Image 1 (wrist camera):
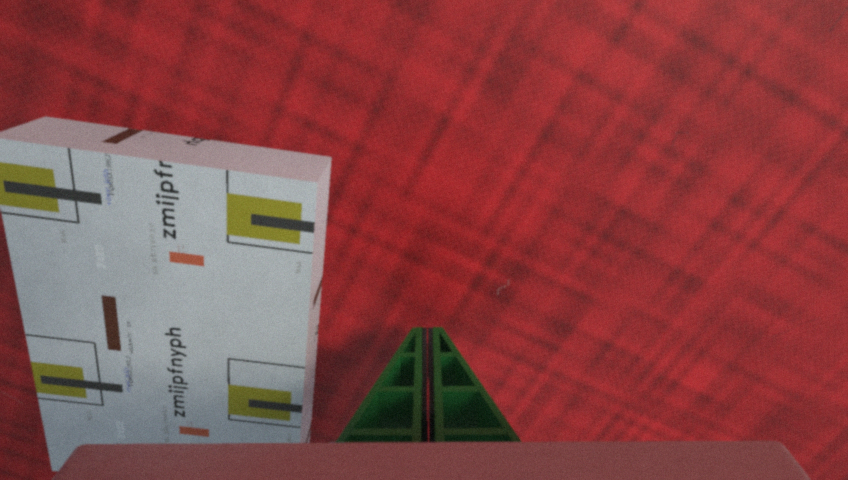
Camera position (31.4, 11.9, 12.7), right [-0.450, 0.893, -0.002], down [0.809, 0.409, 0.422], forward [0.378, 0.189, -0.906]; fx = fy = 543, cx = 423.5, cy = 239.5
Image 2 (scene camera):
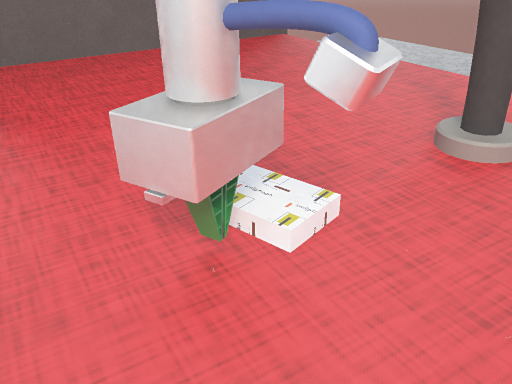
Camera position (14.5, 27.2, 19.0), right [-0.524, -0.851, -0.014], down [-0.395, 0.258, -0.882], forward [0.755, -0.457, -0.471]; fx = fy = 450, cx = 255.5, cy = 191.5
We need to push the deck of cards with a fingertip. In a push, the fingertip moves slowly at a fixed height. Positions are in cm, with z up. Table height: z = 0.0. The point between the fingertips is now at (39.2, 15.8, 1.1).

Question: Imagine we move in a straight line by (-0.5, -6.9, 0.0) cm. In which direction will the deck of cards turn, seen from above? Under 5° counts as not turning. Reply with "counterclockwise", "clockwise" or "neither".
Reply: counterclockwise

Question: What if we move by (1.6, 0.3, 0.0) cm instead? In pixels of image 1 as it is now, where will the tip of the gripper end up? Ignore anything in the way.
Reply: (409, 401)

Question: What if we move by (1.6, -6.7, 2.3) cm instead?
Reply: (110, 360)

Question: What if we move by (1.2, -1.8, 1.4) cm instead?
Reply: (337, 399)
